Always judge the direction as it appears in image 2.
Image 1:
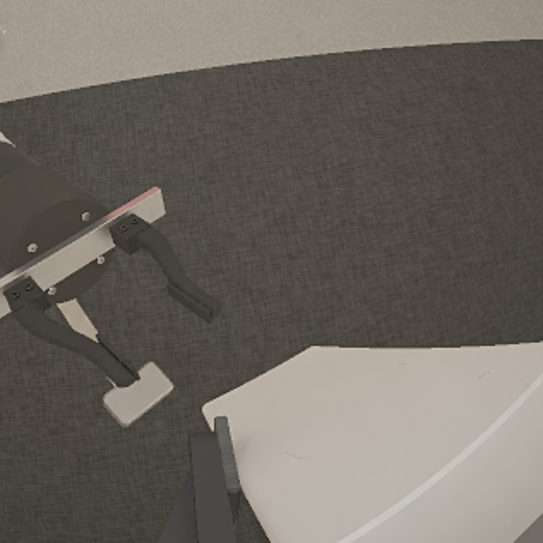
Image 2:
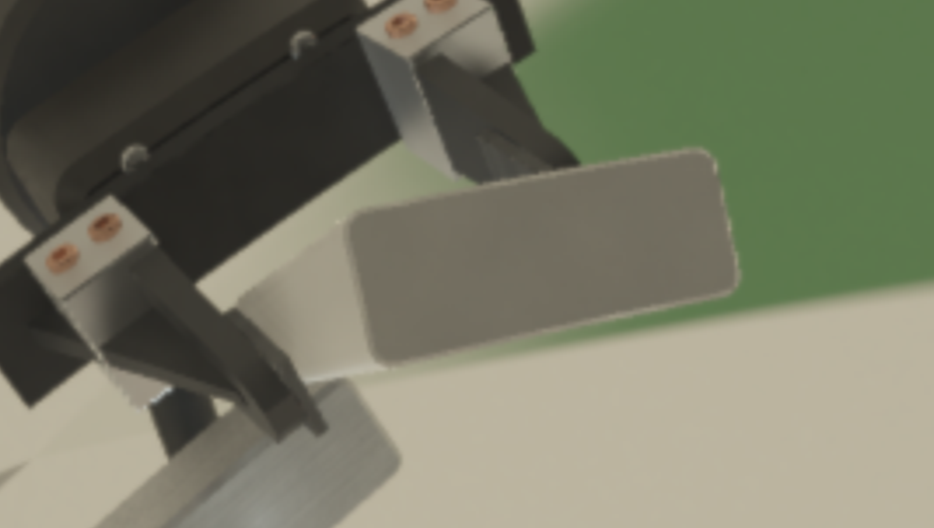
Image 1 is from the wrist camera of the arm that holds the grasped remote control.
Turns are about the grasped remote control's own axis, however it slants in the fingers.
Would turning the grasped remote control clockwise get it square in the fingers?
no

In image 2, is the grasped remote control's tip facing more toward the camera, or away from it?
toward

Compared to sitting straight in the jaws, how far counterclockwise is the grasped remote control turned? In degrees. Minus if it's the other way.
-23
